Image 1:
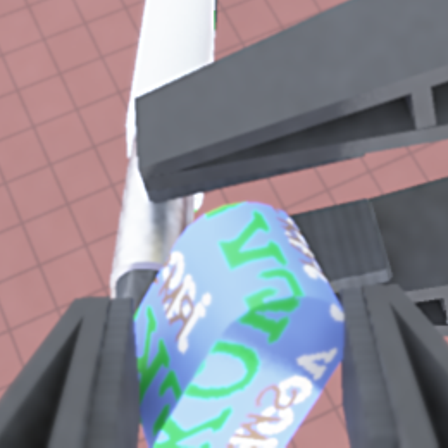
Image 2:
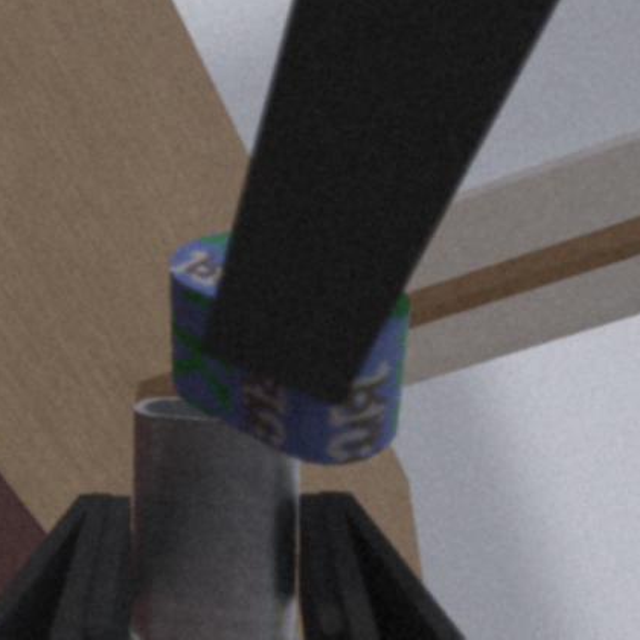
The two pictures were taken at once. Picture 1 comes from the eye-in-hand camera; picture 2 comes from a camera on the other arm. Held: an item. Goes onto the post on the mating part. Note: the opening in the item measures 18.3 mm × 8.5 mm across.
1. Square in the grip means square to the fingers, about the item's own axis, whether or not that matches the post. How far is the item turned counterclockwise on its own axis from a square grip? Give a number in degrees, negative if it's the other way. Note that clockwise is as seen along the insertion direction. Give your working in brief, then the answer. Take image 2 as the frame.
Across its leading end, its midline runs from (190, 356) to (384, 451)
Square in the fingers, that would run from (161, 388) to (405, 413)
So it's rolled about 31° clockwise
Answer: -31

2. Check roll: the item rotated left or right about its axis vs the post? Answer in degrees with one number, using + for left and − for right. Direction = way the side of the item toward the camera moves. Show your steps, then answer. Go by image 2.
Across its leading end, its midline runs from (190, 356) to (384, 451)
Matched to the post, that would run from (162, 385) to (404, 416)
So it's rolled about 29° left
Answer: 29

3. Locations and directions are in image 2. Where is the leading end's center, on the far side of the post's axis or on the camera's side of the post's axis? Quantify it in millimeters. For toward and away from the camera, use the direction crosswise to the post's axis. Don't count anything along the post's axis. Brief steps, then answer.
Image 2: leading end at (281, 400), post at (217, 410)
Image 1: leading end at (208, 296), post at (147, 320)
Let g be the gap along the axis, d the offset away from image 2's camera, and s the offset to the right in image 2
s ≈ 6.0 mm
In image 2 it looks 1.0 mm out along the axis: 0.96 g + 0.27 d - 0.01 s = 1.0
In image 1 it looks 5.4 mm across the axis (right is positive): -0.96 d - 0.29 s = 5.4
Solving: g = 3.2 mm, d = -7.4 mm
Answer: camera's side, 7.4 mm

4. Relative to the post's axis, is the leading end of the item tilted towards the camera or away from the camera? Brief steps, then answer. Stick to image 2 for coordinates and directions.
If it were straight, the item would be seen about 75° from end-on
It's seen about 55° from end-on
Its back end leans 75 - 55 = 20° towards the camera, so its leading end points away from the camera
Answer: away
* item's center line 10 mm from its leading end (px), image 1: (242, 375)
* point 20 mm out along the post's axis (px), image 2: (221, 207)
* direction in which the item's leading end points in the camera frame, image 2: [-0.01, 0.89, 0.46]
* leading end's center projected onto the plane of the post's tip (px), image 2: (280, 434)
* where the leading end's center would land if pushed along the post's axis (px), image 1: (210, 271)

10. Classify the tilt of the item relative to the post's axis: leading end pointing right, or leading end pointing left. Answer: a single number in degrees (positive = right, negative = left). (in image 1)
-19

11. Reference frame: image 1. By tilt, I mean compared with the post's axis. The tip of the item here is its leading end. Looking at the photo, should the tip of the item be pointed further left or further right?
It should be pointed further right.
